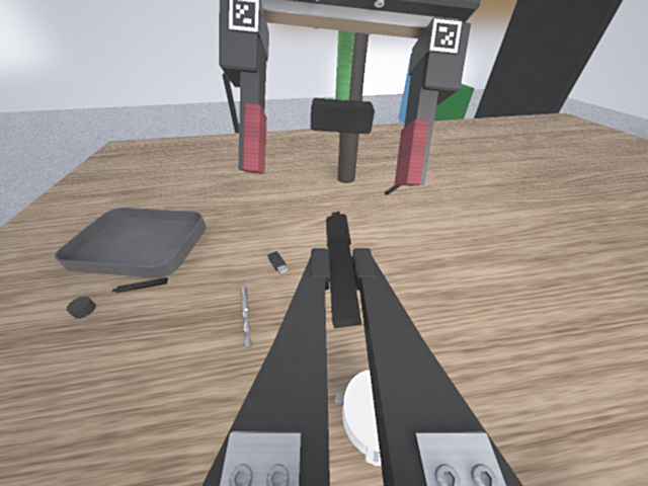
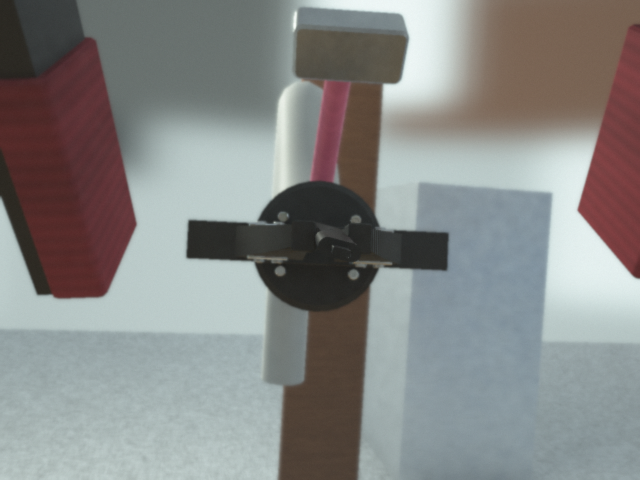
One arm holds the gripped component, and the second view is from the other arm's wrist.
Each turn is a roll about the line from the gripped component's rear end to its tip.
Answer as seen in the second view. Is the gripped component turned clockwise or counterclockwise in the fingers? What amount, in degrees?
Clockwise, 13°
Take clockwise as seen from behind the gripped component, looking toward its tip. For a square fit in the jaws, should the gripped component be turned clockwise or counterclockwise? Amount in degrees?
Clockwise, 13°
